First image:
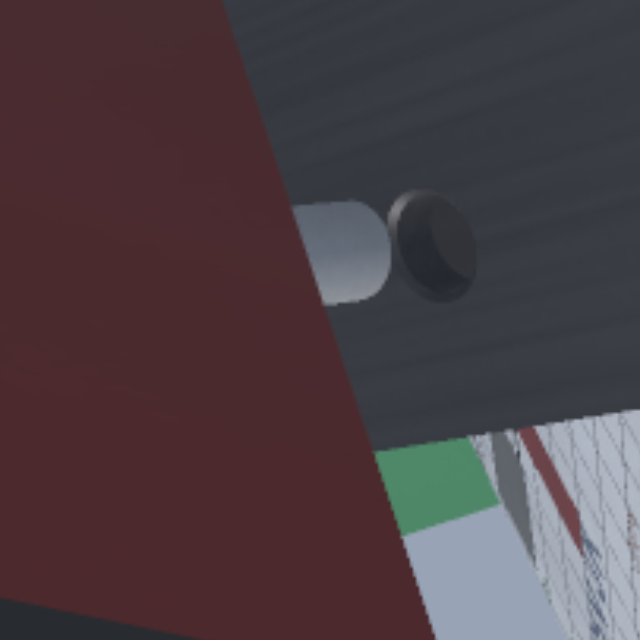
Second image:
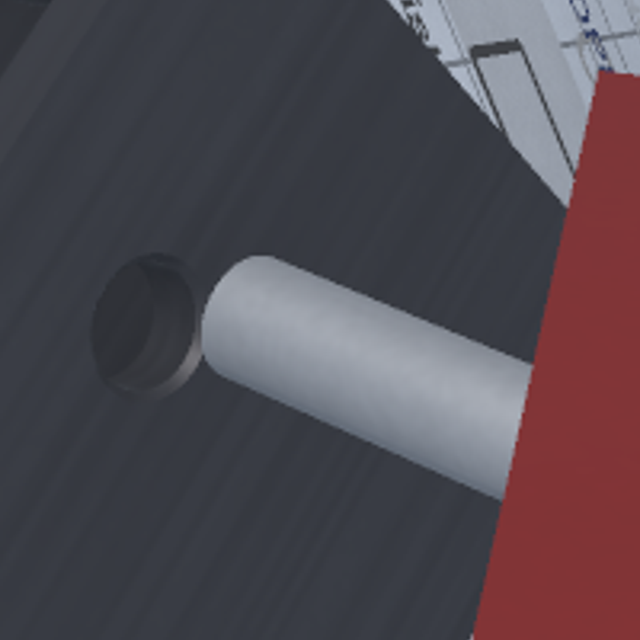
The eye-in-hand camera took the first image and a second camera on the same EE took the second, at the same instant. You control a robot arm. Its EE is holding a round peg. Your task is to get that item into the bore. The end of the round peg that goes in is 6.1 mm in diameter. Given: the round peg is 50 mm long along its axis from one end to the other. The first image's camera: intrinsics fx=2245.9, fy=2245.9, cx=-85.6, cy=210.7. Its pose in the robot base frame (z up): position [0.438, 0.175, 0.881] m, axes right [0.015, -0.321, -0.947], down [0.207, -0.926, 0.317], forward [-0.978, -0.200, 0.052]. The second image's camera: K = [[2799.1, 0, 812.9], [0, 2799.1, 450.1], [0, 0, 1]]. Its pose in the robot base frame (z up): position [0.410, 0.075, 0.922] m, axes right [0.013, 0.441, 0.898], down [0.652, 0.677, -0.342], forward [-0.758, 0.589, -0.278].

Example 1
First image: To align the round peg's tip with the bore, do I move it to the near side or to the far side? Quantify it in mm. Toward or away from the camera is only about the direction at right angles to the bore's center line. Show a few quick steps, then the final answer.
The first image: leading end at (352, 250), bore at (431, 245)
The second image: leading end at (247, 316), bore at (150, 328)
Let g be the gap along the axis, d the offset away from the first image's camera, and s the offset downward in the first image
s ≈ -1.4 mm
In the first image it looks 4.4 mm out along the axis: 0.71 g + 0.71 d = 4.4
In the second image it looks -1.6 mm across the axis (down is positive): -0.95 d - 0.32 s = -1.6
Solving: g = 4.0 mm, d = 2.2 mm
Answer: 2.2 mm to the near side
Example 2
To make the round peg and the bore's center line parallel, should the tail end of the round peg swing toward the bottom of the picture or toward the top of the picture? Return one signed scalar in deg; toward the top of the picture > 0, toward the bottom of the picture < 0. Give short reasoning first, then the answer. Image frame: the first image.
Leading end at (352, 250)
10 mm back along its center line: (234, 264)
If it were straight, that would be at (232, 294)
The difference has a component of 28.1 px toward the top of the picture
At about 17.31 px/mm, that's 28.1 / 17.31 = 1.6 mm
Its tail end leans asin(1.6 / 10) = 9° that way, so its leading end points toward the bottom of the picture
Answer: -9
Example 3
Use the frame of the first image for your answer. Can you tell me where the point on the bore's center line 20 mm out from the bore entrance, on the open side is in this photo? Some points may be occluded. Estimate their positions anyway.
(188, 337)
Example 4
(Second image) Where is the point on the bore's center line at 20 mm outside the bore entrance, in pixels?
(455, 403)
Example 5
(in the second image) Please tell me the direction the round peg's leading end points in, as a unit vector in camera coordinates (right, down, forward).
[-0.82, -0.34, 0.47]
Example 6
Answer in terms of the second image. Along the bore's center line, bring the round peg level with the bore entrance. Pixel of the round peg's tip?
(190, 303)
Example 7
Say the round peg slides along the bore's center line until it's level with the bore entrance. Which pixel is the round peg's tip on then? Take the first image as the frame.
(398, 233)
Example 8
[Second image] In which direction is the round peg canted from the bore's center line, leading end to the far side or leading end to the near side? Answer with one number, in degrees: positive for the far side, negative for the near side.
-7
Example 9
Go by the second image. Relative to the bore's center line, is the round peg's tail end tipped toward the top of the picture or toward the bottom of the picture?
Down
